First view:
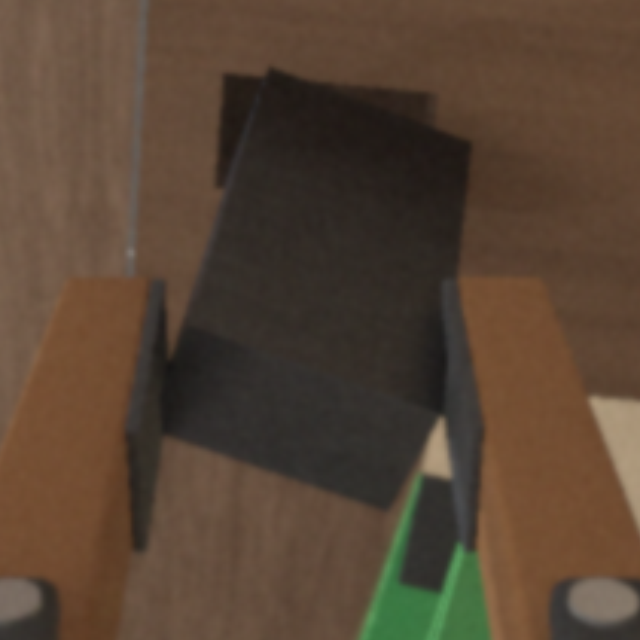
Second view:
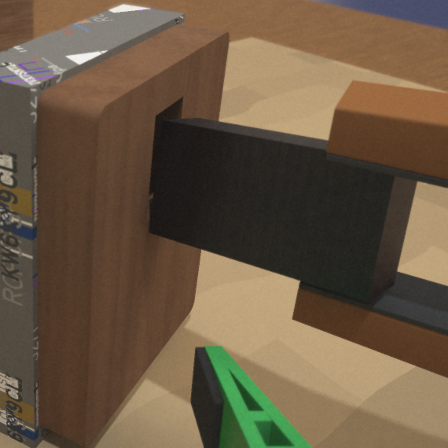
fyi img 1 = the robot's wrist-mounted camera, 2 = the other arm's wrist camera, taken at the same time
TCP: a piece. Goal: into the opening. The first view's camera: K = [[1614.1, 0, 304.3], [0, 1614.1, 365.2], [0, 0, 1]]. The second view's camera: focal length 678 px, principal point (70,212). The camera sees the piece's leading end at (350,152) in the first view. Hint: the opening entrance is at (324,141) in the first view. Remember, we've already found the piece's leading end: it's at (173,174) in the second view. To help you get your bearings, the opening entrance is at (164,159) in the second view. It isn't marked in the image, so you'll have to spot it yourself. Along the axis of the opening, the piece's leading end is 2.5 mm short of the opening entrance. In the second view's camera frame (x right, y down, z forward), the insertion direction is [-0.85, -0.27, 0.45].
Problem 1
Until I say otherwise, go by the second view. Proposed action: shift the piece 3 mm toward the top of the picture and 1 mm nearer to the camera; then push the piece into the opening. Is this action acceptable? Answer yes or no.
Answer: No. Tilt the piece's back end 13° further from the camera, pivoting on its tip. Roll it 14° anticlockwise, as seen from its back end. Then make that move, and guide it straight in.
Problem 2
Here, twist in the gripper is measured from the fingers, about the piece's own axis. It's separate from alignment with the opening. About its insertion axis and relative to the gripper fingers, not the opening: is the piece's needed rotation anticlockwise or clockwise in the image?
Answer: anticlockwise
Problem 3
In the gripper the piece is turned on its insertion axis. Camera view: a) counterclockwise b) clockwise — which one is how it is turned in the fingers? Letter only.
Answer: b
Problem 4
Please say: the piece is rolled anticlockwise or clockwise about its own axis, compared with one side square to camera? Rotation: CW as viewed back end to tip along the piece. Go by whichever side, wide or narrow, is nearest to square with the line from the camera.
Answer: Anticlockwise
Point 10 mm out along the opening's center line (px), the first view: (325,175)
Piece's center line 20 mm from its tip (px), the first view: (328,255)
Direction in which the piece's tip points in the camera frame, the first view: [0.14, -0.63, 0.76]
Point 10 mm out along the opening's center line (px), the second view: (208,170)
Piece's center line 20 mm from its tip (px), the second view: (257,194)
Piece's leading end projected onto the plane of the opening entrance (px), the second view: (163,171)
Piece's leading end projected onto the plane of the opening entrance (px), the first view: (349,144)
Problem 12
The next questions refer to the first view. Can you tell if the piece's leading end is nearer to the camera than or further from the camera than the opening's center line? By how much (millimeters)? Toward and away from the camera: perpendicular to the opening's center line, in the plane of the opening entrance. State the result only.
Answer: 1 mm further
